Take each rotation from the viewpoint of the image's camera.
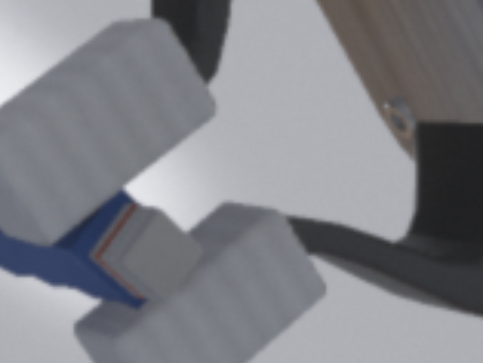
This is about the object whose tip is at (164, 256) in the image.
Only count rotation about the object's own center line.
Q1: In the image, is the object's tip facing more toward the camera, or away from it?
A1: toward

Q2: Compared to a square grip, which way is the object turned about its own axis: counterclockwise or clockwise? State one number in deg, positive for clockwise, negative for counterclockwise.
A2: -15
